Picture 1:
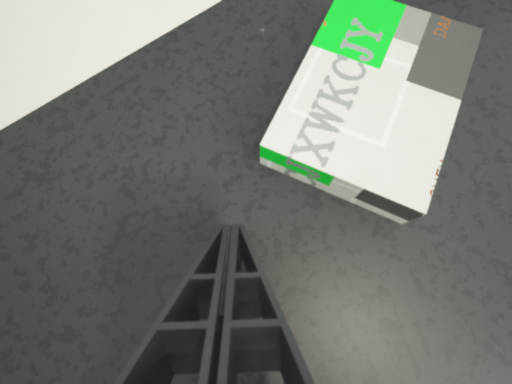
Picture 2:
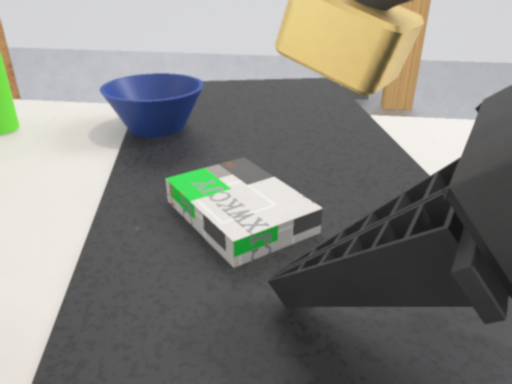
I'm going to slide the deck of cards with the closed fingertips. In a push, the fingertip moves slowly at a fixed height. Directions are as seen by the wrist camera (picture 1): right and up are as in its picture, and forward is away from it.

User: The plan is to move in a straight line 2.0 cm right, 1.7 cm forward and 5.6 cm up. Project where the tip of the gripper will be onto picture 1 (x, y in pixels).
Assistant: (284, 97)

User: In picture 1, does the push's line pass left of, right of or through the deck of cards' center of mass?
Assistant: Left of it

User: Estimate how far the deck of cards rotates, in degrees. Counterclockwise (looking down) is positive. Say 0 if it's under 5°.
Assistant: -26
